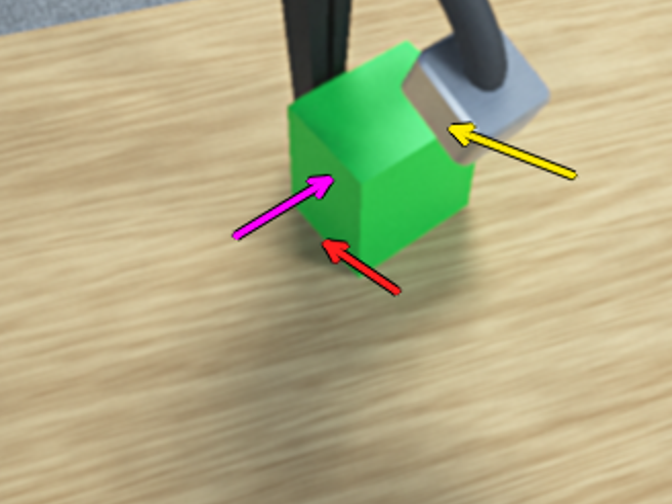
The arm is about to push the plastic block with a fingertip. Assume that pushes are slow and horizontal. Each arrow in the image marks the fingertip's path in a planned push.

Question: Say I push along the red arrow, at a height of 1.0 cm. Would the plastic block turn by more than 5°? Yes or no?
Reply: Yes
